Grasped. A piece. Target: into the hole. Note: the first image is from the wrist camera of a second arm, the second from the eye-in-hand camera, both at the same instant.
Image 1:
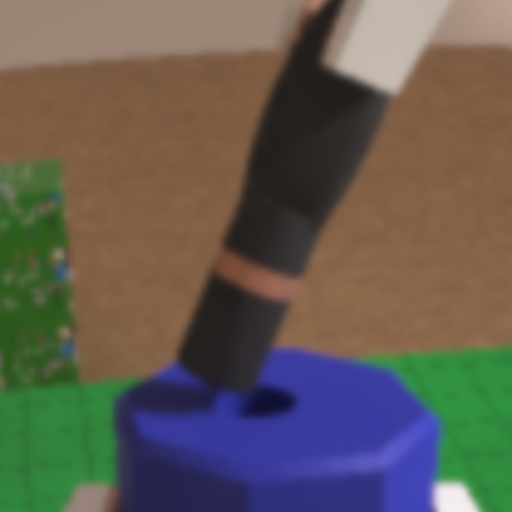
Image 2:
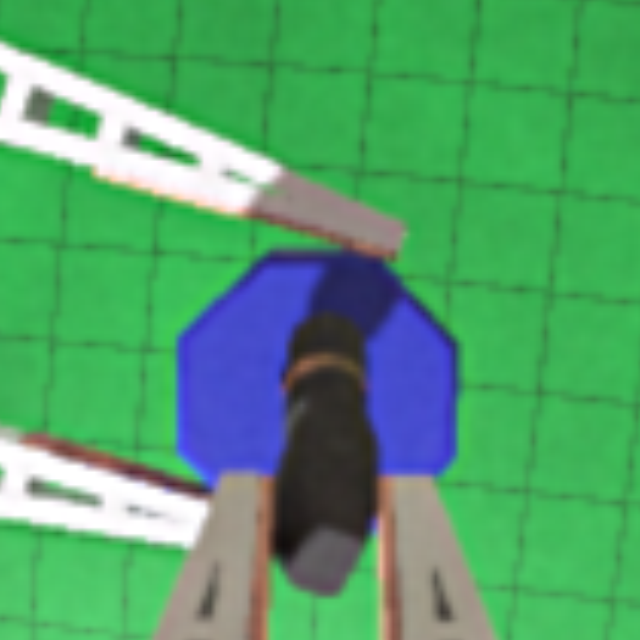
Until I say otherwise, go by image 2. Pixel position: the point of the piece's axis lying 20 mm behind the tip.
(326,435)
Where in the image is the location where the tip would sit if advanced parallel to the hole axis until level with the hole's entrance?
(326,343)
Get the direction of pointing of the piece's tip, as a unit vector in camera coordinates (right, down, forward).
[-0.01, -0.55, 0.83]
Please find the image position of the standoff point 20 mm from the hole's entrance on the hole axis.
(321,401)
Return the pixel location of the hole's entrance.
(320,380)
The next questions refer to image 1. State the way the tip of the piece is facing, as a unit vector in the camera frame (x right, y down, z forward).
[-0.38, 0.85, 0.35]
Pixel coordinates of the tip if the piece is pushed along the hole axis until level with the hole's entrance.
(214,402)
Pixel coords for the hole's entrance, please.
(254,400)
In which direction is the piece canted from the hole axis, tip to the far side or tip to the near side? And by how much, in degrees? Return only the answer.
near side, 6 degrees
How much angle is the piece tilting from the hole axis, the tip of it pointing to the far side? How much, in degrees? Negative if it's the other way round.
-6
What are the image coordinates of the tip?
(214,375)
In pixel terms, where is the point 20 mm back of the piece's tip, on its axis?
(286,201)
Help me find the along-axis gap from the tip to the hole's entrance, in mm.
3 mm
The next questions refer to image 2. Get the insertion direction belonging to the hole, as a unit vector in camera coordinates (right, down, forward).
[-0.02, -0.19, 0.98]
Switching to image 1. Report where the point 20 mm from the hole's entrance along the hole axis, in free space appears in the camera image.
(256,218)
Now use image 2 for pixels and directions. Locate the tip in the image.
(327,346)
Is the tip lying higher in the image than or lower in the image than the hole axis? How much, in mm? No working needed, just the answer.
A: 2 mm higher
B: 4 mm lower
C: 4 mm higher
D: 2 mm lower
C
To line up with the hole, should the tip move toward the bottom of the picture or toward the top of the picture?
down
